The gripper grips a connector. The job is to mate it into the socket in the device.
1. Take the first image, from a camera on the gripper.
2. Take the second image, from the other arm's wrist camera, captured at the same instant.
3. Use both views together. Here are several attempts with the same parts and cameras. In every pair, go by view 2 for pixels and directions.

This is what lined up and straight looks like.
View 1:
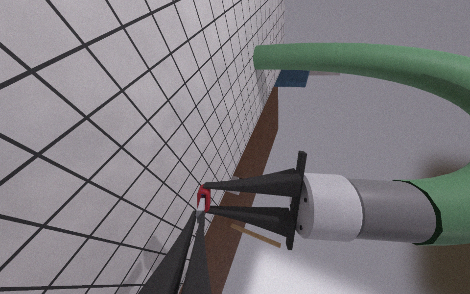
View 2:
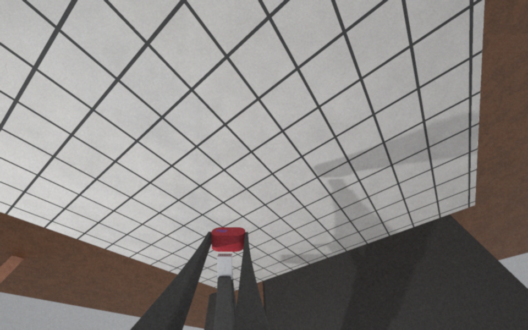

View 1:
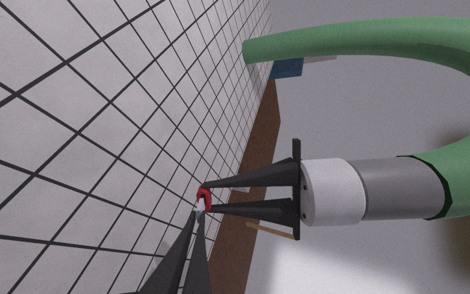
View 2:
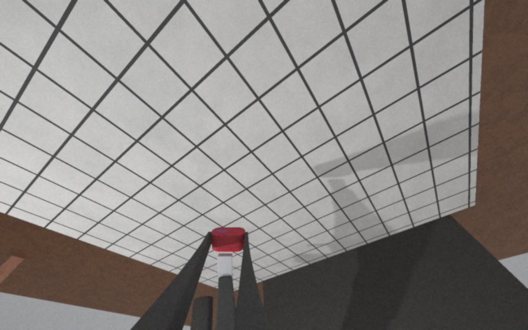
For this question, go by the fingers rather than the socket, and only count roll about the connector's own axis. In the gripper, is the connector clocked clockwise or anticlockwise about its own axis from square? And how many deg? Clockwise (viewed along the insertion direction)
anticlockwise, 8°
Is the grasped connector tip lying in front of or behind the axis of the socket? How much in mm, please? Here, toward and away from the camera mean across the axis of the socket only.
0 mm
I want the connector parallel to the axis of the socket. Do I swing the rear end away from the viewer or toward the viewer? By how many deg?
0°
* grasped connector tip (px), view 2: [225, 254]
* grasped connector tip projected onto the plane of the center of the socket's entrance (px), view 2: [225, 248]

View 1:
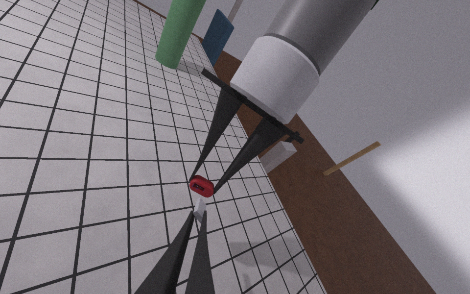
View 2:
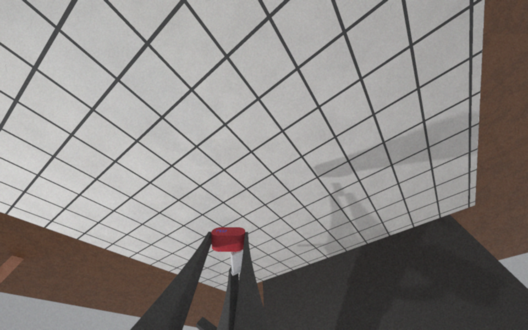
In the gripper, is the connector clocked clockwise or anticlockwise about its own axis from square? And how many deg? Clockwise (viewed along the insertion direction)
anticlockwise, 30°
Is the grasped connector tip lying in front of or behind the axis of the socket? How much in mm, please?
behind, 7 mm
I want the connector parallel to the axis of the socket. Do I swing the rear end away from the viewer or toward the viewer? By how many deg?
toward, 5°
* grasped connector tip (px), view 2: [237, 251]
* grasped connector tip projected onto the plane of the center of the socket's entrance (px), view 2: [237, 242]

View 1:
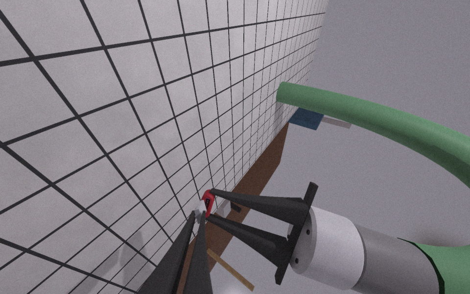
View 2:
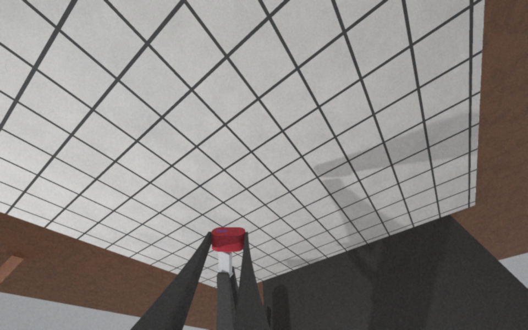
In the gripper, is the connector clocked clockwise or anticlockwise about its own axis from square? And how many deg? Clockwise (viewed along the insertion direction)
anticlockwise, 15°
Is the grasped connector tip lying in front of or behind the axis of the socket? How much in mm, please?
behind, 3 mm
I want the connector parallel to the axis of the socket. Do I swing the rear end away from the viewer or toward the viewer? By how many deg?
toward, 1°
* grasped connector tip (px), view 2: [225, 251]
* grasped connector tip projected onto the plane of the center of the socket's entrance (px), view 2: [225, 246]

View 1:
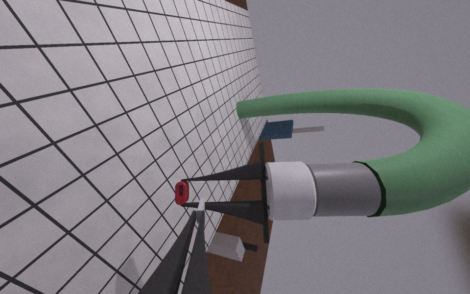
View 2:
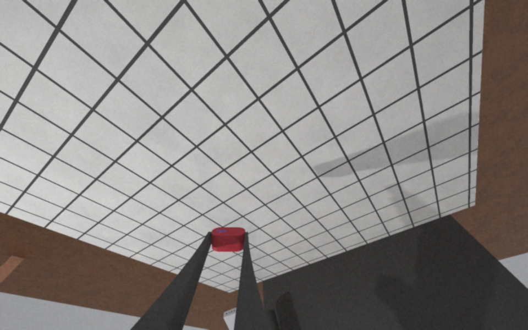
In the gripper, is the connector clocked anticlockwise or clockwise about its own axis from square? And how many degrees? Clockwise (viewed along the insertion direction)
0°
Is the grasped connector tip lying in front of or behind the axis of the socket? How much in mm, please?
in front, 34 mm
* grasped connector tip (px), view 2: [231, 311]
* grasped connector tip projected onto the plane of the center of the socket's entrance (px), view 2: [231, 276]

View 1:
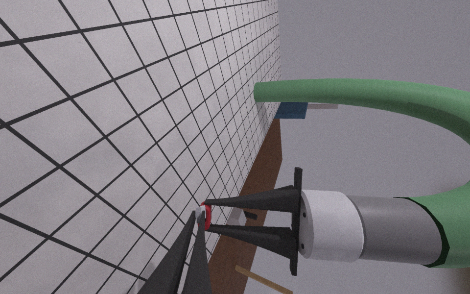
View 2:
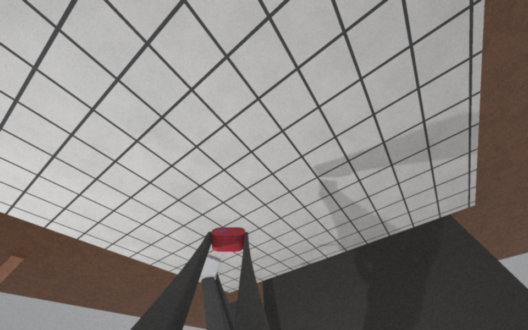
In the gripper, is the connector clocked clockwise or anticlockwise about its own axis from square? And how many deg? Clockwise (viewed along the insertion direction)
anticlockwise, 7°
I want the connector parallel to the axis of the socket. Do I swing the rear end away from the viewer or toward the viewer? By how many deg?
toward, 7°
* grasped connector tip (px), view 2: [214, 257]
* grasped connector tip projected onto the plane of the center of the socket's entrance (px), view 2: [213, 248]
